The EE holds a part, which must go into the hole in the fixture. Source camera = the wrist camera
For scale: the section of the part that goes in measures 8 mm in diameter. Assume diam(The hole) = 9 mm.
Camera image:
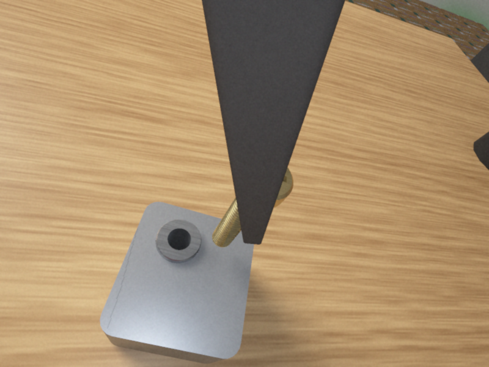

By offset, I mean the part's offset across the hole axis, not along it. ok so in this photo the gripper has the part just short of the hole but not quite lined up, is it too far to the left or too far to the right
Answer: too far to the right
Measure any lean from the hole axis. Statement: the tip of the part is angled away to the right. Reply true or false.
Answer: false
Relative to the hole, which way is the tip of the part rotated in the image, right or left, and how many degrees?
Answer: Left, 3 degrees
